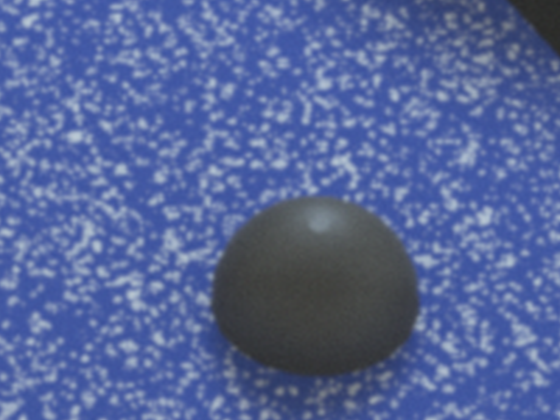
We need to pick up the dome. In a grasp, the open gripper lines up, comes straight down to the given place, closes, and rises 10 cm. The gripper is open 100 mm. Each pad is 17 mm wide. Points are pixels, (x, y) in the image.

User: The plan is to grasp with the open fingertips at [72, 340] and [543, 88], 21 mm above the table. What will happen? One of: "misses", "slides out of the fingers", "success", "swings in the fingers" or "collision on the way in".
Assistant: misses
